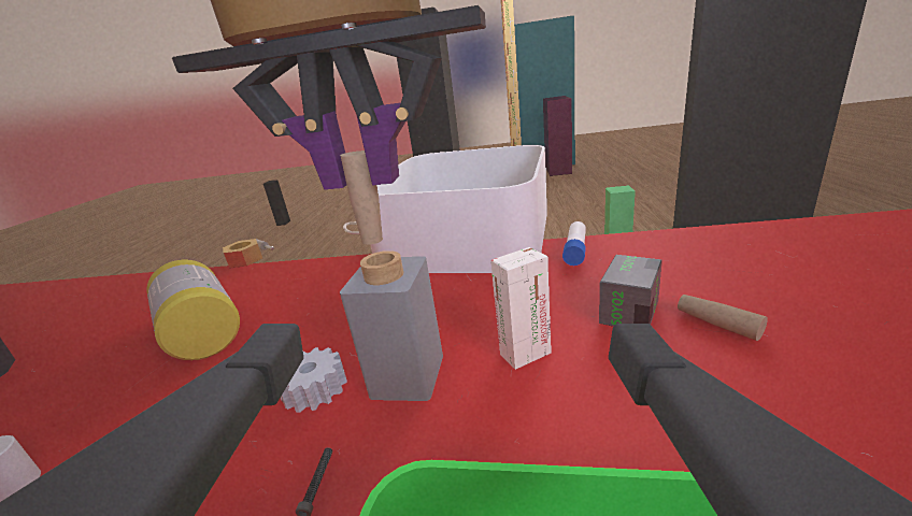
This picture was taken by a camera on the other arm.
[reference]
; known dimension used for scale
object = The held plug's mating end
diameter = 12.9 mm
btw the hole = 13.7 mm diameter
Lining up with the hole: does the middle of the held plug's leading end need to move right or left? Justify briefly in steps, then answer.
Tip at (372, 240), hole at (380, 259)
Gap along the axis ≈ 8.6 mm
Pushed straight in, it lands at (376, 256)
Its miss has a component of 3.7 px left
Scale that way ≈ 2.1 px/mm
Offset = 3.7 / 2.1 = 1.8 mm
=> Right
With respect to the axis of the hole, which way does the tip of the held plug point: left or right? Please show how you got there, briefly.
Tip at (372, 240)
30 mm back along its center line: (360, 178)
If it were straight, that would be at (358, 179)
The difference has a component of 2.7 px right
At about 2.26 px/mm, that's 2.7 / 2.26 = 1.2 mm
Its tail end leans asin(1.2 / 30) = 2° that way, so its tip points left
=> Left
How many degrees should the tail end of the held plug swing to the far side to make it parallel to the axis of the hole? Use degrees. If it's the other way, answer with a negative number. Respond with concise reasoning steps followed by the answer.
If it were straight, the held plug would be seen about 70° from end-on
It's seen about 71° from end-on
Its tail end leans 71 - 70 = 1° to the far side, so its tip points to the near side
=> -1
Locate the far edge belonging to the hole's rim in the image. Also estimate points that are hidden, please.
(379, 254)
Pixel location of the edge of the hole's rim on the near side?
(381, 264)
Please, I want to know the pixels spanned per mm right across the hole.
2.1
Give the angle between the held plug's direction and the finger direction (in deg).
3
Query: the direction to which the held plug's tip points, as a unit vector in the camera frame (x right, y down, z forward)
[0.09, 0.91, 0.40]
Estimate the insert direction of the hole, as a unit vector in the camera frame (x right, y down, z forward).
[0.13, 0.90, 0.41]
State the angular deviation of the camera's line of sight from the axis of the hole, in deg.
67
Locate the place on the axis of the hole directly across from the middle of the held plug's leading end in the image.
(376, 242)
